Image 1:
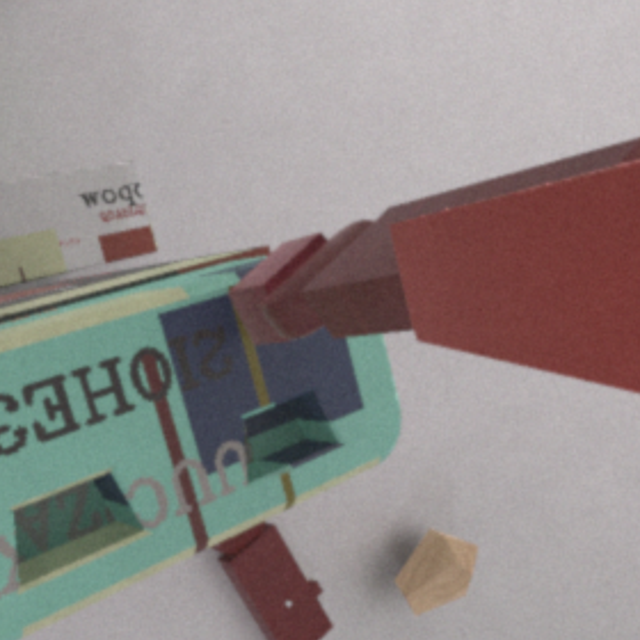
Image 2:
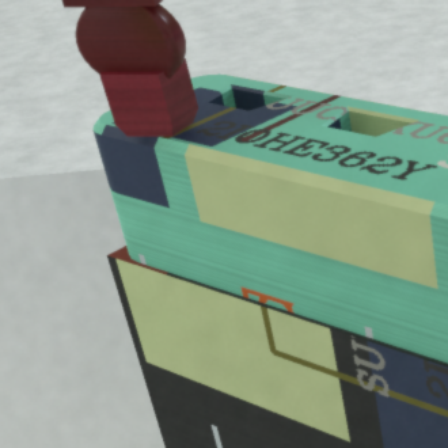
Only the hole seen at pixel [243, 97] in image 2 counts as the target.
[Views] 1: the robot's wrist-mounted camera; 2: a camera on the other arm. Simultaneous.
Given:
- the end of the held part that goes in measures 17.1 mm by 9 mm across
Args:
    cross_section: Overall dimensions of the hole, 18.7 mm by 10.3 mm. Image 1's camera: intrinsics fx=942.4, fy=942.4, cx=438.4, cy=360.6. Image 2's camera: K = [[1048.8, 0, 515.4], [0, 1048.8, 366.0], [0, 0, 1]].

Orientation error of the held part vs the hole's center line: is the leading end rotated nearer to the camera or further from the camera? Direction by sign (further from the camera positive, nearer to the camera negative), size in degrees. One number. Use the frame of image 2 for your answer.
3
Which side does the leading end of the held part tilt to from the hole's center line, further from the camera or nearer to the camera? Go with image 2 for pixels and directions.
Further
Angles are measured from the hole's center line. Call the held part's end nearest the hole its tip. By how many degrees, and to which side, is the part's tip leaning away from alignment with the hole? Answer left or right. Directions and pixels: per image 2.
2 degrees, right
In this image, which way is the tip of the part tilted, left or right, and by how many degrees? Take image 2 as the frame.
Right, 2 degrees
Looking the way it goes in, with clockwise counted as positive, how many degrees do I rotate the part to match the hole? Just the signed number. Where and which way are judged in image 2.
+23
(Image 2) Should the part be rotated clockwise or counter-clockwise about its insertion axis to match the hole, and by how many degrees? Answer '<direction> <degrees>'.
clockwise 23
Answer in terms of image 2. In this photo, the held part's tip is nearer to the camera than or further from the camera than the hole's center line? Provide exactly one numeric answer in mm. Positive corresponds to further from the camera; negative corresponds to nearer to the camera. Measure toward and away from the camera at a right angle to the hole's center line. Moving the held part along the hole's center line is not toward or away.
-13.3
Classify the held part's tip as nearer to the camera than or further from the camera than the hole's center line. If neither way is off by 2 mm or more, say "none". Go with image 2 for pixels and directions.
Nearer
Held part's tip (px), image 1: (263, 291)
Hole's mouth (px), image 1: (289, 433)
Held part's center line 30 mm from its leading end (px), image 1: (372, 269)
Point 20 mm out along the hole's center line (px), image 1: (362, 441)
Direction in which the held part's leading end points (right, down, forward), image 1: [-0.64, 0.04, 0.77]
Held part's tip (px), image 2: (156, 129)
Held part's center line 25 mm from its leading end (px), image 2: (123, 13)
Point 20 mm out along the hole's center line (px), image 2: (225, 9)
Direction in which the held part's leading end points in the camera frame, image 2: [0.07, 0.80, 0.59]
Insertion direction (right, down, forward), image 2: [0.06, 0.83, 0.55]
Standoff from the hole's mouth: 0.4 mm
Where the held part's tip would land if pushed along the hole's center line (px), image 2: (157, 131)
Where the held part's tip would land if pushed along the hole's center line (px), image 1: (262, 291)
